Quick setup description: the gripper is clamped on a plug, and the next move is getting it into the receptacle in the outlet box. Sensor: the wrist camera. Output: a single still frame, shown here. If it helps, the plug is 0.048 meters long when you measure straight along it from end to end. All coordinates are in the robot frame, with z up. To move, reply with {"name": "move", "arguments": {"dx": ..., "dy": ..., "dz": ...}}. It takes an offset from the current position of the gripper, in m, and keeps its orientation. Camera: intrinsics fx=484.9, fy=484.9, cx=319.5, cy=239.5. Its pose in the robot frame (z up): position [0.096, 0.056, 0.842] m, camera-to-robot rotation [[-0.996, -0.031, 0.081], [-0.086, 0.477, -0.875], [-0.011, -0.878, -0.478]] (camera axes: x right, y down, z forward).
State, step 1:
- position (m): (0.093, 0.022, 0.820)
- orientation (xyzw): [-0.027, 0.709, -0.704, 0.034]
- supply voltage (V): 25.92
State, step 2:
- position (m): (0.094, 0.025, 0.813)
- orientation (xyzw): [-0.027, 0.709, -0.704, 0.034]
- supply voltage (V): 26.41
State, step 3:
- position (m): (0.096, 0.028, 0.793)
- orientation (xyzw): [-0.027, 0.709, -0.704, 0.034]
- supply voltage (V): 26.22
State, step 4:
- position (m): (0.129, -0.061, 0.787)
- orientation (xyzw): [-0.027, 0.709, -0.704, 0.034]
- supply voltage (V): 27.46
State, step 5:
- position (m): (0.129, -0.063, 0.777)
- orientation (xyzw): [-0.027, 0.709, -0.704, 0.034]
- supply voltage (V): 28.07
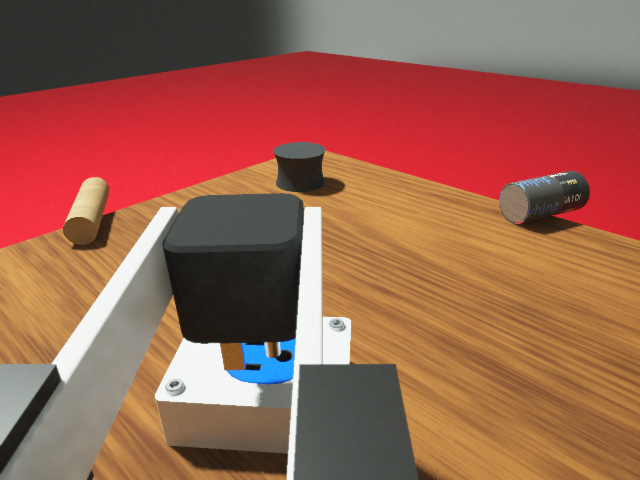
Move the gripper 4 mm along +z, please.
{"name": "move", "arguments": {"dx": 0.000, "dy": 0.000, "dz": 0.004}}
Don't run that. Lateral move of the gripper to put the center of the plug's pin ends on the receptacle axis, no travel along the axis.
{"name": "move", "arguments": {"dx": -0.001, "dy": -0.015, "dz": 0.000}}
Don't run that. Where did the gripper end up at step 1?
(0.093, 0.022, 0.820)
